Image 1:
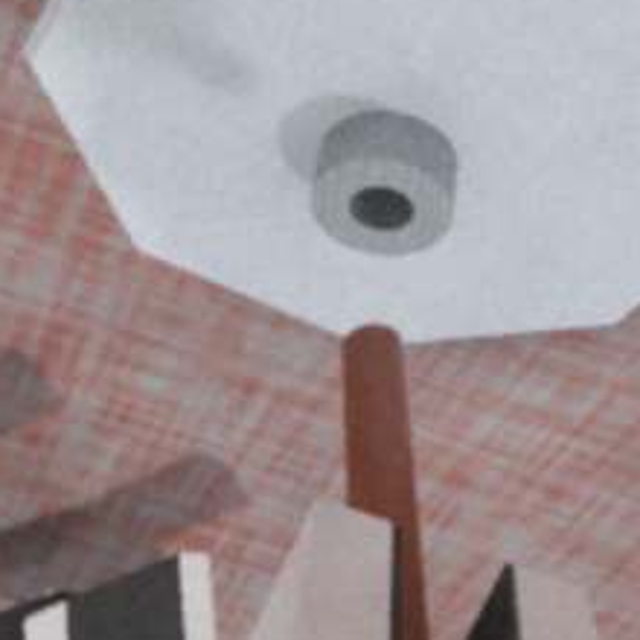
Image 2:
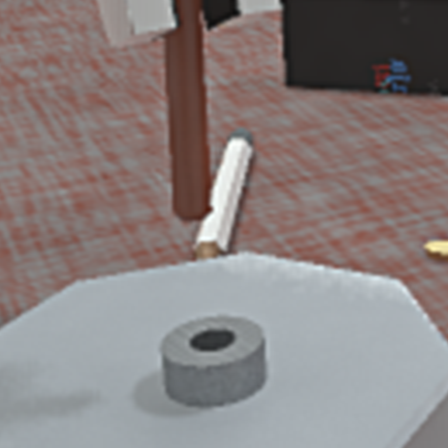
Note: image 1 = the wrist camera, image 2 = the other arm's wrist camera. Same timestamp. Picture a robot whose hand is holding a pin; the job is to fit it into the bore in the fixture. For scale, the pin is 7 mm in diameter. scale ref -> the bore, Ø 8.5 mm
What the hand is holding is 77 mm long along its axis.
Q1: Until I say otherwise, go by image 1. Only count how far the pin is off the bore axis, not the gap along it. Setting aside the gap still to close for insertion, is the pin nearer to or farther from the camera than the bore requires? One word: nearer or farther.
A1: nearer
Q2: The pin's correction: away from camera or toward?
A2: Away from the camera.
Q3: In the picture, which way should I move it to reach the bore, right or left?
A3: left
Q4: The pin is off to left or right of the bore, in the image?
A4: Right
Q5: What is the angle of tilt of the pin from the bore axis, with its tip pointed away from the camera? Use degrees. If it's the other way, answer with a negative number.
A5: 10
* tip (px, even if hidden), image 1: x=371, y=339
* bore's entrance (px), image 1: x=381, y=208
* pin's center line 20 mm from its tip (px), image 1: x=381, y=489
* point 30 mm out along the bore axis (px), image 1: x=351, y=421
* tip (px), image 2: x=193, y=219
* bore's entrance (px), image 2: x=212, y=340
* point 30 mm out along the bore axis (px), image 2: x=198, y=186
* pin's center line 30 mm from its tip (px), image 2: x=183, y=52
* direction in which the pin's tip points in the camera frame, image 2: [0.04, 1.00, 0.08]
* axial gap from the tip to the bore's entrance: 22 mm
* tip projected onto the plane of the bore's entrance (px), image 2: x=204, y=330
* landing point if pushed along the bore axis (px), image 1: x=392, y=187
